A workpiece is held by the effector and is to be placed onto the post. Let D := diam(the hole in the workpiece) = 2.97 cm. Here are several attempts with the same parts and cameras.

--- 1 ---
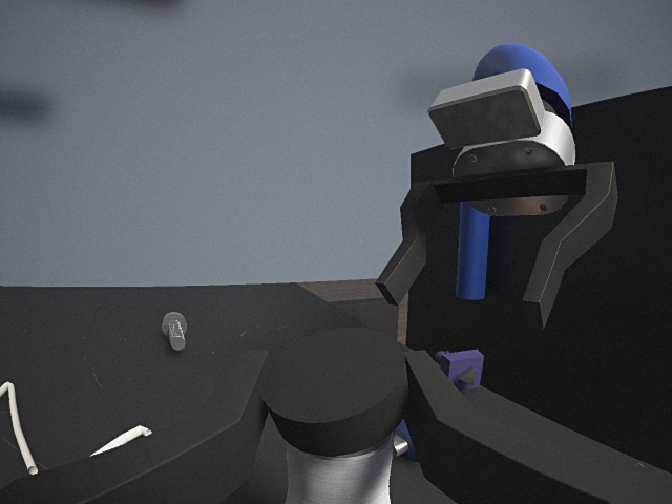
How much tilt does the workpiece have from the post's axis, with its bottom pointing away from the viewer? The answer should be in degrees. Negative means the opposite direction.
15
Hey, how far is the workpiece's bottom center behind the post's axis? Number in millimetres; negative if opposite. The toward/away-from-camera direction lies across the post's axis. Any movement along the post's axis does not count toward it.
-2.4
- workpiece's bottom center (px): (341, 402)
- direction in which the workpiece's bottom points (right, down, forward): [0.22, 0.93, 0.30]

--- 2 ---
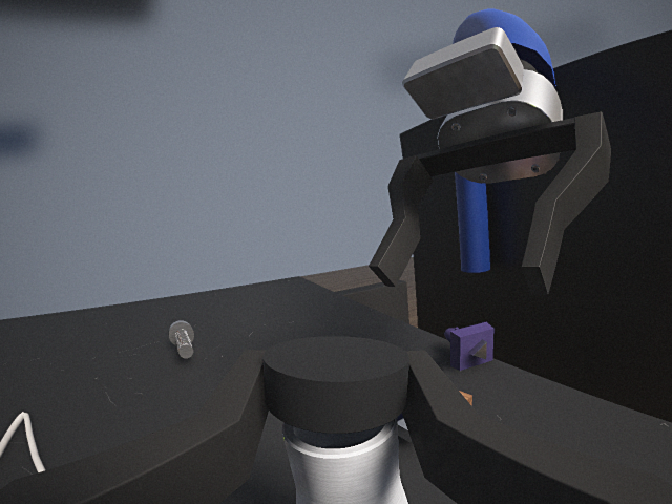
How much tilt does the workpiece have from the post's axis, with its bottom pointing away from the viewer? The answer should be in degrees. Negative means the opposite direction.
-5
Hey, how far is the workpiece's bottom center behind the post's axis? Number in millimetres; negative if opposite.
-0.2
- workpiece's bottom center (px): (335, 398)
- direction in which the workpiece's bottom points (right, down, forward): [-0.01, 1.00, 0.00]

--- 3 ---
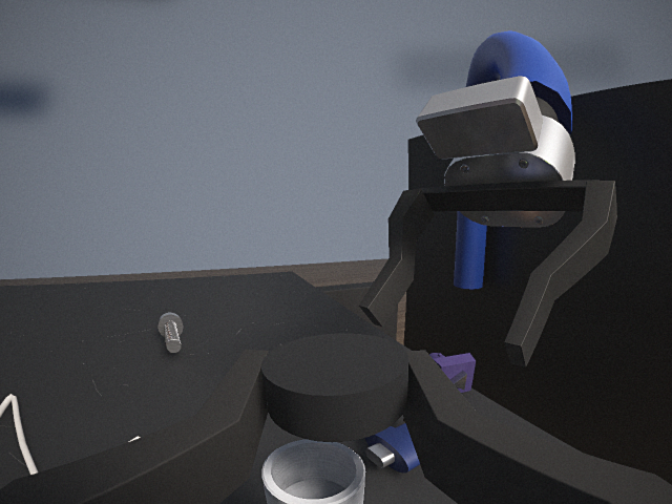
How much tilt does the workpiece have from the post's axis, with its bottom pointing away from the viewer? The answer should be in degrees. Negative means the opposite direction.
-1
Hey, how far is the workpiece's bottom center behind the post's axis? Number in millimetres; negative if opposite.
-0.3
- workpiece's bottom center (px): (337, 400)
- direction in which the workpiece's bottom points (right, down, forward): [0.05, 0.99, 0.10]

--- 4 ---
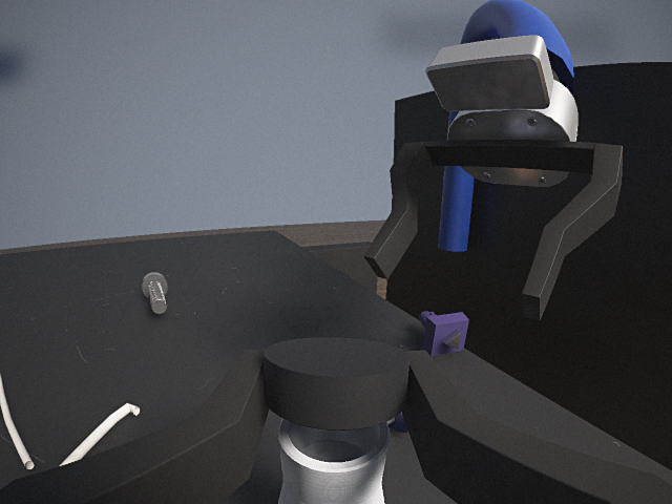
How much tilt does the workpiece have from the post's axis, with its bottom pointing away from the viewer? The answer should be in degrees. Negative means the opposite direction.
-16
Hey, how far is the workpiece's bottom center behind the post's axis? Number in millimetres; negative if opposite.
0.1
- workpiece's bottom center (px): (335, 397)
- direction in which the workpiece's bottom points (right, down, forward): [-0.03, 1.00, -0.04]

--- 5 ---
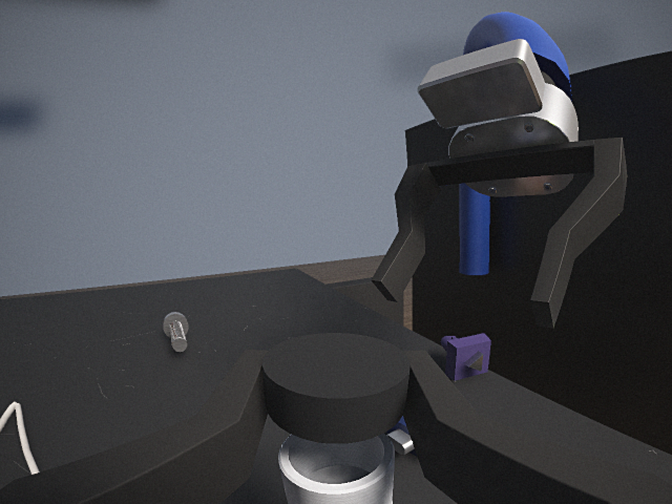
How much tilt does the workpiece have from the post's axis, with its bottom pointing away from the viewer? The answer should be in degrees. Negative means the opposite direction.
0
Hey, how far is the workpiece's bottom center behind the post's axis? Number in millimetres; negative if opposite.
4.8
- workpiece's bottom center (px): (335, 400)
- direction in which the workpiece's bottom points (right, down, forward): [-0.01, 0.99, 0.12]

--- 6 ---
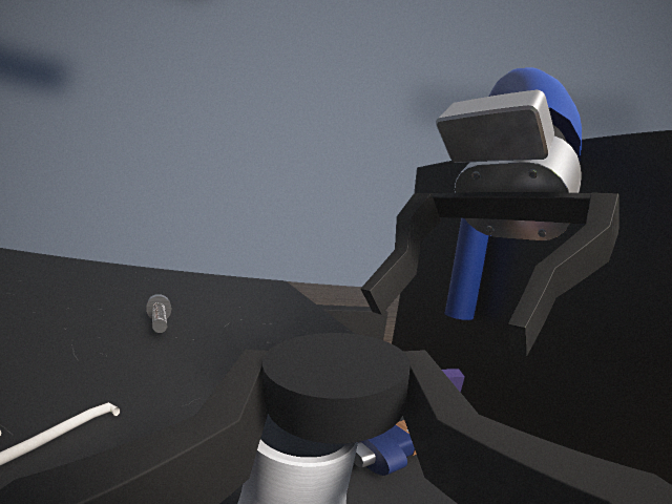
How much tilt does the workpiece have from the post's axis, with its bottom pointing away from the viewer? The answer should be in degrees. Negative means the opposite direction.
4
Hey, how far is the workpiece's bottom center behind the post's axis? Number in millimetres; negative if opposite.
0.5
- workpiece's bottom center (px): (335, 400)
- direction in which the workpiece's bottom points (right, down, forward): [-0.01, 0.99, 0.12]
